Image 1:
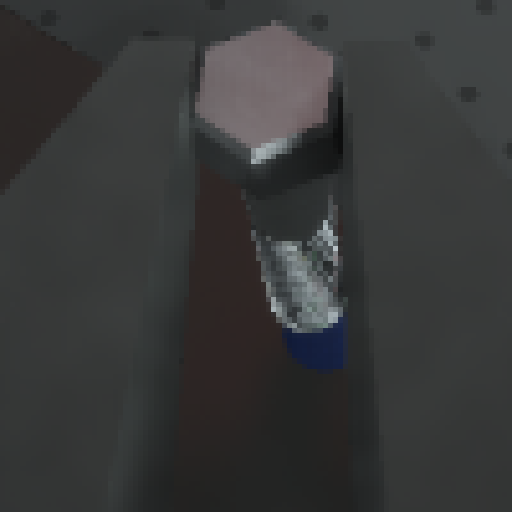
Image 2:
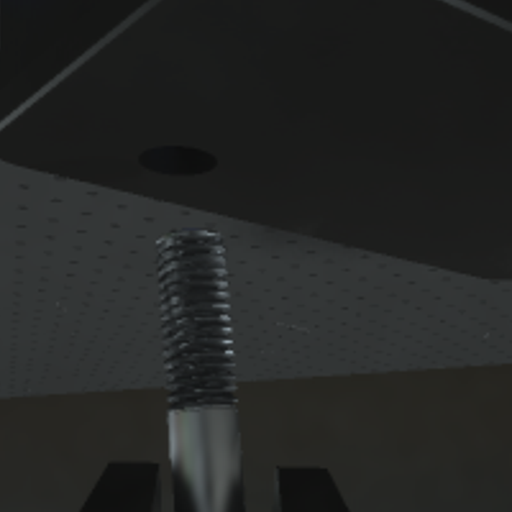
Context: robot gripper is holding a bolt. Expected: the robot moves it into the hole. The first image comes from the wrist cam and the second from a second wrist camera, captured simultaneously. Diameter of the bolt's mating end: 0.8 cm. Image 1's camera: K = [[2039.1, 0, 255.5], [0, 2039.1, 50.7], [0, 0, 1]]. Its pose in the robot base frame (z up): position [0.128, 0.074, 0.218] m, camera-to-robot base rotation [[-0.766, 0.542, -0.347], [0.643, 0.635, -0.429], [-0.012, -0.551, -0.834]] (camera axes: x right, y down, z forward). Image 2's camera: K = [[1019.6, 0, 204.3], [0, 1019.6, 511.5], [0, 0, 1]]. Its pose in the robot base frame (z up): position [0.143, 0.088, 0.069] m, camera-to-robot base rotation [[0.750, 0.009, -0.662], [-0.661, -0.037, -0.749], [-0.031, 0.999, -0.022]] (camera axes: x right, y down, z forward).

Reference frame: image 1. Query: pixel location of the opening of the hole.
(324, 331)
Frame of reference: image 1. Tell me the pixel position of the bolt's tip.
(309, 297)
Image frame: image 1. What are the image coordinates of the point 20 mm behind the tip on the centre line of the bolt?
(288, 199)
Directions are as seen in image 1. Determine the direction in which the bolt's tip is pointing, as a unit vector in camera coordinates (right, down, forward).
[0.12, 0.55, 0.83]
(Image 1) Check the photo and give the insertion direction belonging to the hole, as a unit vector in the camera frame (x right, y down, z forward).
[0.01, 0.55, 0.83]
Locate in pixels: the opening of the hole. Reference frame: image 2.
(177, 161)
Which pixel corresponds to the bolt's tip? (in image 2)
(190, 238)
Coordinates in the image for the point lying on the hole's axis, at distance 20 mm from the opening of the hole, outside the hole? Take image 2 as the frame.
(171, 341)
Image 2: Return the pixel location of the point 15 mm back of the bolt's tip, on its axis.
(200, 374)
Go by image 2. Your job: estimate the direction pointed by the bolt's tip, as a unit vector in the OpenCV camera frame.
[-0.07, -1.00, 0.02]
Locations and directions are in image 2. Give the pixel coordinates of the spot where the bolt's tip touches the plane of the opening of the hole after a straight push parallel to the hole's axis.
(192, 159)
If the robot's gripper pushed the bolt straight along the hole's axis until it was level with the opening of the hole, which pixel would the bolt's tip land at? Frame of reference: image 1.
(308, 335)
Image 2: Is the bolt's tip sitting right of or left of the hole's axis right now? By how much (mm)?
2 mm right
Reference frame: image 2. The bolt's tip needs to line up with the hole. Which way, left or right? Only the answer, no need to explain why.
Left
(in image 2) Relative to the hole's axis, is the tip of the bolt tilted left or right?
Left
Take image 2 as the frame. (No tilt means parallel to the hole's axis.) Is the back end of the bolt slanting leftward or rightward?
It slants rightward.
